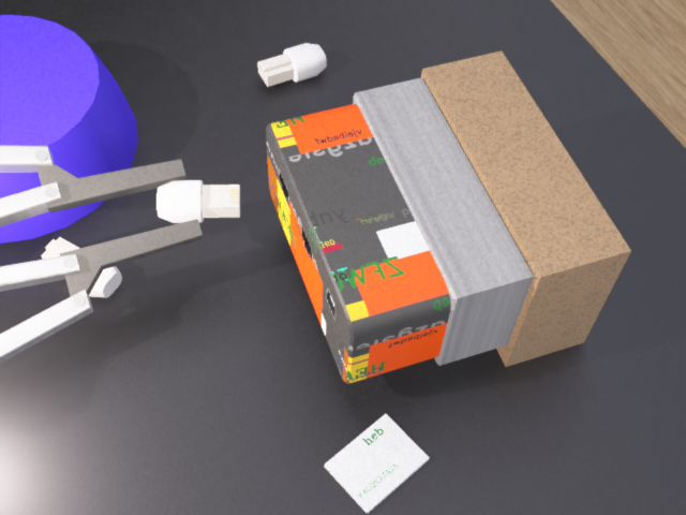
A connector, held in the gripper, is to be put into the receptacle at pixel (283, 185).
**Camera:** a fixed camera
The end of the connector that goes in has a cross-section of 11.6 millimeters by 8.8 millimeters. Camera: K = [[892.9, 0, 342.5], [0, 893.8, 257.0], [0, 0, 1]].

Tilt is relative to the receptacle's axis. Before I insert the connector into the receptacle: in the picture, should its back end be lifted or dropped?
Dropped
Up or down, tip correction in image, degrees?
Up 13°
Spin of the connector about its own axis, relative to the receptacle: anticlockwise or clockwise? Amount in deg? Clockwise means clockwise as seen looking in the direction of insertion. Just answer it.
0°
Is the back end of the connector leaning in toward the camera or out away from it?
away
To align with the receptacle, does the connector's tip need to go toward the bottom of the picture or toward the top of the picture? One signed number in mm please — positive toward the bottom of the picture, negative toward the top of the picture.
-2
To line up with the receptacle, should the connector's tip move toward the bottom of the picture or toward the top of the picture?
Up
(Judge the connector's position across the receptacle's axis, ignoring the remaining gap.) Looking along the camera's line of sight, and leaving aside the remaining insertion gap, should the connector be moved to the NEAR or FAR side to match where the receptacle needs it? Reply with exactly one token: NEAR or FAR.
NEAR
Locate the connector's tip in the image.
(240, 200)
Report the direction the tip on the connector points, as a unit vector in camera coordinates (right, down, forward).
[1.00, -0.02, 0.09]
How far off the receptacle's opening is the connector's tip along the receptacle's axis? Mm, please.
17 mm
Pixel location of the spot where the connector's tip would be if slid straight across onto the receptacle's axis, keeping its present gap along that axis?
(243, 195)
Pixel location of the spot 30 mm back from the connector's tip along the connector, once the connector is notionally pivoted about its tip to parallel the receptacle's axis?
(167, 219)
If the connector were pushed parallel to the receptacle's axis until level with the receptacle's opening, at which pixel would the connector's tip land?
(279, 191)
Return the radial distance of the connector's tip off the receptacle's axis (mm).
14 mm
